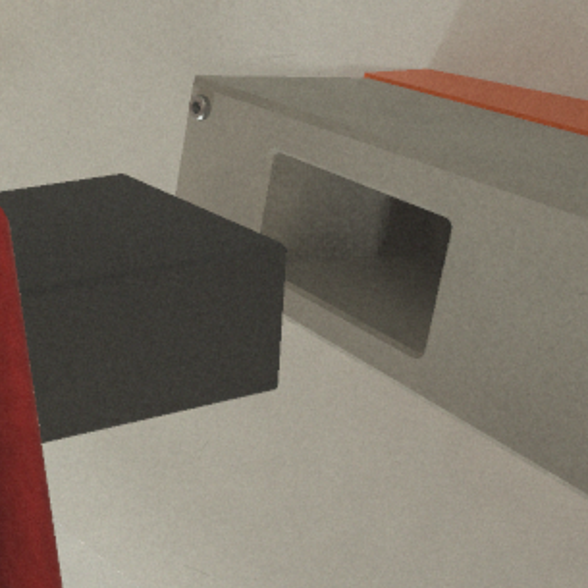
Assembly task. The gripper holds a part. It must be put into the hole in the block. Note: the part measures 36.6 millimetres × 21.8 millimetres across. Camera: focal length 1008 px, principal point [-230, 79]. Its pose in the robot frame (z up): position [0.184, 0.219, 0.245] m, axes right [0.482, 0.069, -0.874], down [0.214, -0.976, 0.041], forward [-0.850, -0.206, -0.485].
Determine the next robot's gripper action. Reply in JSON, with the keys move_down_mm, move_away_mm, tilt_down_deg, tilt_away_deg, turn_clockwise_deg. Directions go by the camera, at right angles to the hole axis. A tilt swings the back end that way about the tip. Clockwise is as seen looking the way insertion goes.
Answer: {"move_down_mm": -3.2, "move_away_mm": 6.4, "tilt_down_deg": -7, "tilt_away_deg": 0, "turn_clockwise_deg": 2}
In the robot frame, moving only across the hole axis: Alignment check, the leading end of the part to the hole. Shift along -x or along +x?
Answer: -x
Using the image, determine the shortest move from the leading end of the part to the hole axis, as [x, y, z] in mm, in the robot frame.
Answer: [-6.9, 0.4, -1.7]
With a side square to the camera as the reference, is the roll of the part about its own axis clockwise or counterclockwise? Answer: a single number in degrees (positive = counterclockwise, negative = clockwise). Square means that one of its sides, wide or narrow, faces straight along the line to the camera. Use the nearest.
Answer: -28
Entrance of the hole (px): [338, 244]
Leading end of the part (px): [196, 270]
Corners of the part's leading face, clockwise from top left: [128, 178], [287, 248], [278, 380], [125, 287]
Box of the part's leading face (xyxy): [125, 178, 287, 380]
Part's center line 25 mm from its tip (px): [54, 296]
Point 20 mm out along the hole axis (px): [239, 248]
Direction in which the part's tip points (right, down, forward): [0.95, -0.10, 0.28]
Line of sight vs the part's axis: 53°
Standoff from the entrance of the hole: 33.6 mm
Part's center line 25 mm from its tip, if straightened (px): [52, 277]
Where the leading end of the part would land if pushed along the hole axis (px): [372, 262]
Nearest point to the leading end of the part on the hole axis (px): [167, 250]
